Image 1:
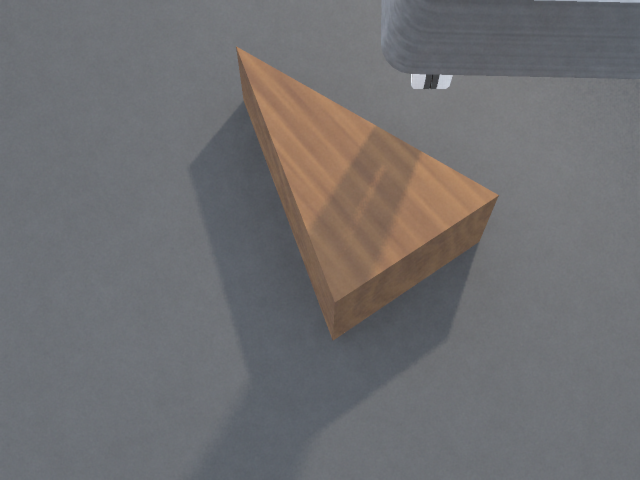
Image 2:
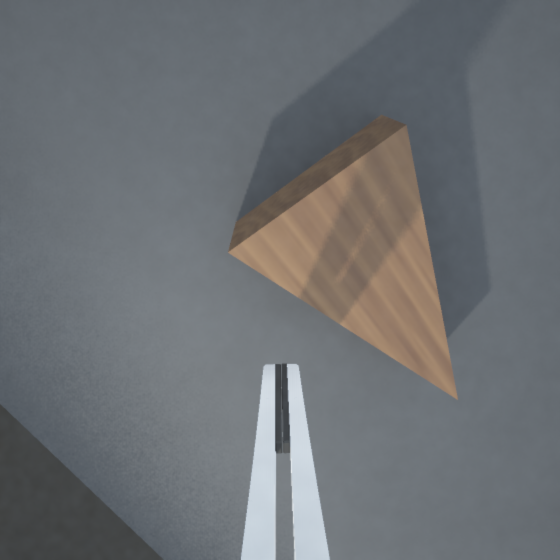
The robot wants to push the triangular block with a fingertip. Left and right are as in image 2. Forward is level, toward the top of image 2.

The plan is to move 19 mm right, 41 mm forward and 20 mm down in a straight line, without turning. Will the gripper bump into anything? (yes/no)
yes
